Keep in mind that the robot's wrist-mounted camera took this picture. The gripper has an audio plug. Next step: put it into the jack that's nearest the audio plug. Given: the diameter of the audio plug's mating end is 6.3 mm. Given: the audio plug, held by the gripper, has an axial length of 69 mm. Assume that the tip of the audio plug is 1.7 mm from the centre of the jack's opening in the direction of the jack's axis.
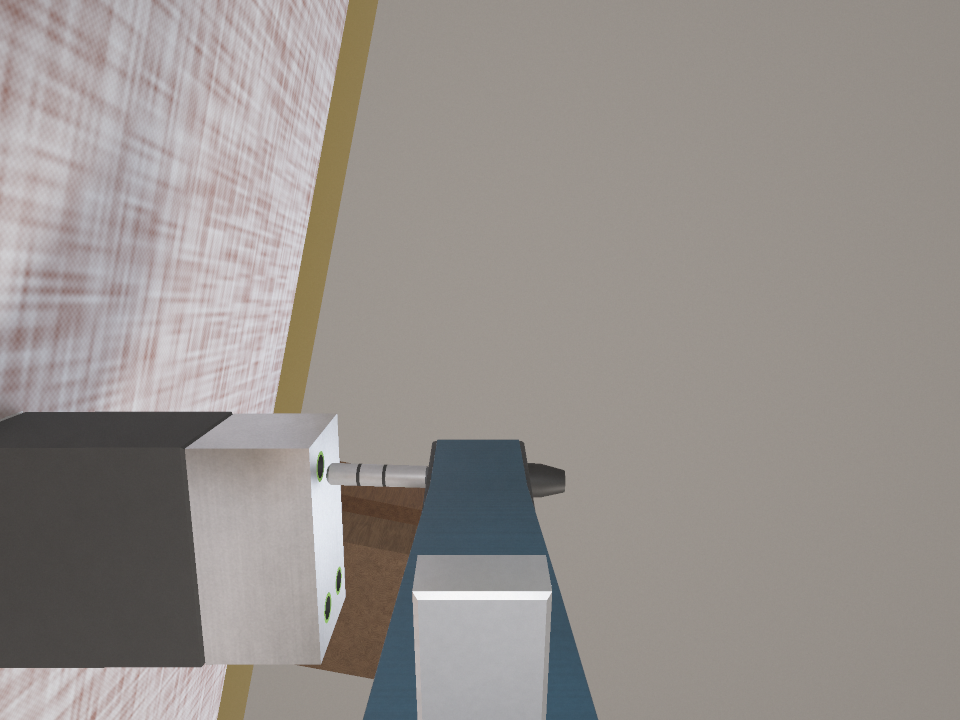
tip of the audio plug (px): (328, 473)
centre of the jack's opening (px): (320, 466)
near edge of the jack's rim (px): (317, 466)
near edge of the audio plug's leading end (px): (326, 473)
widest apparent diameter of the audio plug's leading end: 15 px
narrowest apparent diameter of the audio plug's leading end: 4 px
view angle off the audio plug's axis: 74 degrees
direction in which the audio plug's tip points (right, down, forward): [-1.00, -0.02, 0.05]
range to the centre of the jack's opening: 18.4 cm
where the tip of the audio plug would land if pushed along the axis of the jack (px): (322, 473)
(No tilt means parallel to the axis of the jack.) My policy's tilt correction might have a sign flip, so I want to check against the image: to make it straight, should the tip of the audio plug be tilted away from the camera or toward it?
The tip should be tilted toward the camera.
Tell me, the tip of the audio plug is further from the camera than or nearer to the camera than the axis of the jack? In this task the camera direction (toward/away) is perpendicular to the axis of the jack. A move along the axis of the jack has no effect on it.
further
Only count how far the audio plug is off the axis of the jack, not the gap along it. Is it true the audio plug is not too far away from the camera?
No
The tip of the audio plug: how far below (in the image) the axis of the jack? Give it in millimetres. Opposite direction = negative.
+2
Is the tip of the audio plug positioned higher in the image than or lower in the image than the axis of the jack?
lower
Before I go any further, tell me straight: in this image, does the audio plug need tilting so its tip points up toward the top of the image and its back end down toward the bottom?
No
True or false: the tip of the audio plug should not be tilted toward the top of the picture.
True
